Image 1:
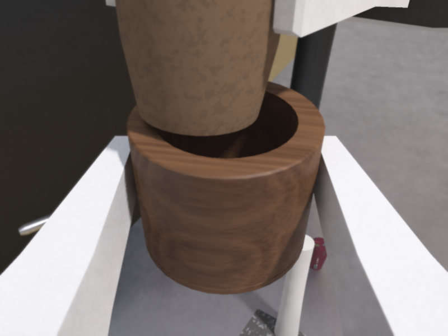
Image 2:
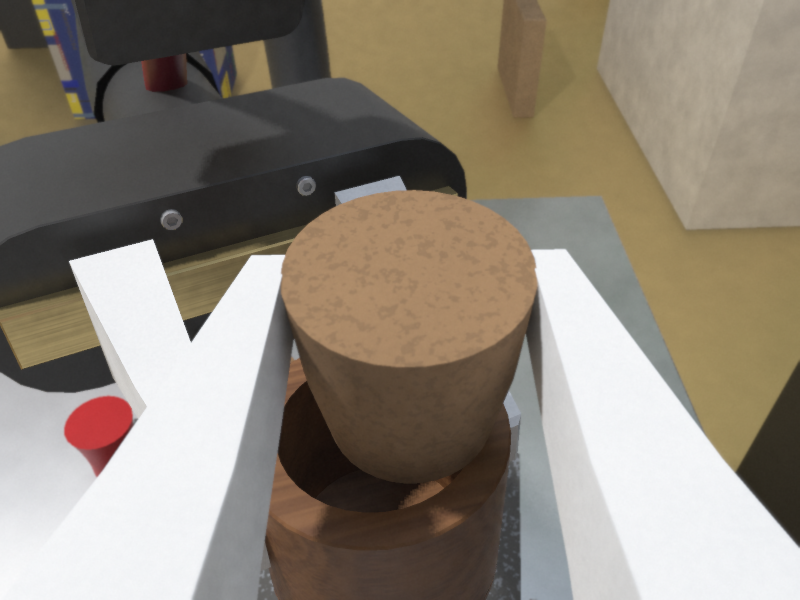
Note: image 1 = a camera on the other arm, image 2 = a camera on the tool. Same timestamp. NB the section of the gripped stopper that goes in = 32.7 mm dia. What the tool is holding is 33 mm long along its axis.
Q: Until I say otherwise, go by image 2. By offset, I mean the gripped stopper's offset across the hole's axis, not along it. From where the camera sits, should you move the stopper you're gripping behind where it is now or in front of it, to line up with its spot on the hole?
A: In front

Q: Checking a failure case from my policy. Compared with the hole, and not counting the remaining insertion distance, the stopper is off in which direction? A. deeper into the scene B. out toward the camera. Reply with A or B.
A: A

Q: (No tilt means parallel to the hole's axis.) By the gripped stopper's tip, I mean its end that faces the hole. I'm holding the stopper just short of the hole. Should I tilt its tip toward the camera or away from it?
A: Toward the camera.

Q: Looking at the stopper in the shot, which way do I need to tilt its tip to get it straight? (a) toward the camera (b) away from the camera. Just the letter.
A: a

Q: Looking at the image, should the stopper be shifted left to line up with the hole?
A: Yes
